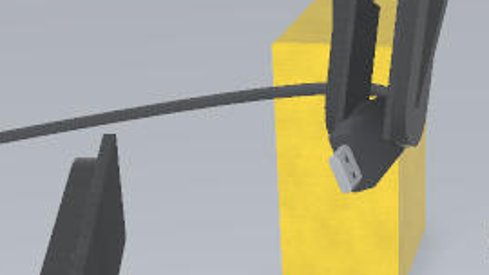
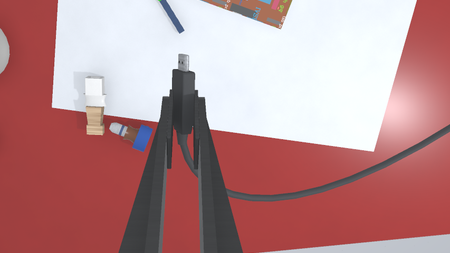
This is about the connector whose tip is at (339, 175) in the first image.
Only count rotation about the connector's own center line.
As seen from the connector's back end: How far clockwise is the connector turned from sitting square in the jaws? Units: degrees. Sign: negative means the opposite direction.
23

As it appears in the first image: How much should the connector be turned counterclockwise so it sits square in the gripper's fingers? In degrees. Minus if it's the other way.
-23

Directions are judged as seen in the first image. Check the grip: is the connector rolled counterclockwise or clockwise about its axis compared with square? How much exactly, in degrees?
Counterclockwise, 23°

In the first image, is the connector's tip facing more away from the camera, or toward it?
Toward
